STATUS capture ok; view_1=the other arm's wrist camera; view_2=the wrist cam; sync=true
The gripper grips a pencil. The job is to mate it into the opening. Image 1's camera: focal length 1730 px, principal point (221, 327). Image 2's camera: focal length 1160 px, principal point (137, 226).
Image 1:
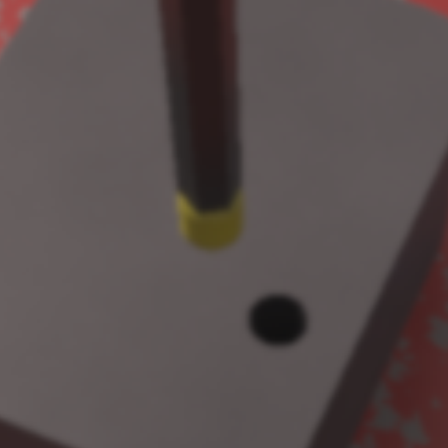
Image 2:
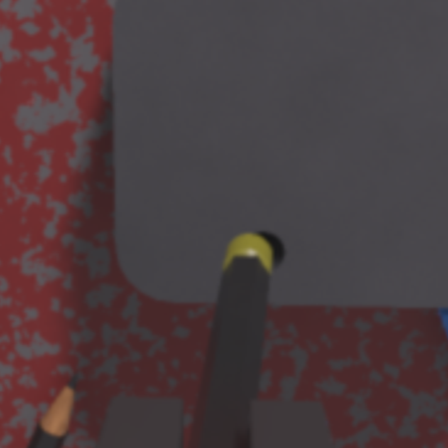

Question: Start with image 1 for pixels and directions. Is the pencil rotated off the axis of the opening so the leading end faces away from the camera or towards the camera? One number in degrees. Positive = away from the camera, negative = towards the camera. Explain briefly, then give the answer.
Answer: If it were straight, the pencil would be seen about 33° from end-on
It's seen about 30° from end-on
Its back end leans 33 - 30 = 3° towards the camera, so its leading end points away from the camera
So: +3

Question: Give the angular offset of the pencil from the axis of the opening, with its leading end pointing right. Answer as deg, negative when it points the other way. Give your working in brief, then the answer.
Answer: Leading end at (212, 227)
30 mm back along its center line: (203, 86)
If it were straight, that would be at (212, 71)
The difference has a component of 8.7 px left
At about 9.45 px/mm, that's 8.7 / 9.45 = 0.9 mm
Its back end leans asin(0.9 / 30) = 2° that way, so its leading end points right
So: +2

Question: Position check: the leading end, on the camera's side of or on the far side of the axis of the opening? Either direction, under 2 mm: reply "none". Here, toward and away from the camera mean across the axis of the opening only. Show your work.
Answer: Image 1: leading end at (212, 227), opening at (278, 320)
Image 2: leading end at (249, 253), opening at (263, 252)
Let g be the gap along the axis, d the offset away from image 1's camera, and s the offset to the right in image 1
s ≈ -8.7 mm
In image 1 it looks 10.7 mm out along the axis: 0.5 g + 0.86 d + 0.03 s = 10.7
In image 2 it looks -2.3 mm across the axis (right is positive): 0.96 d + 0.27 s = -2.3
Solving: g = 21.8 mm, d = 0.1 mm
So: none
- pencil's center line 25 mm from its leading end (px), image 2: (240, 314)
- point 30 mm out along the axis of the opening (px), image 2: (268, 318)
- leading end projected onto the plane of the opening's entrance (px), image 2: (246, 211)
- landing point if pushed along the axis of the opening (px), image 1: (212, 317)
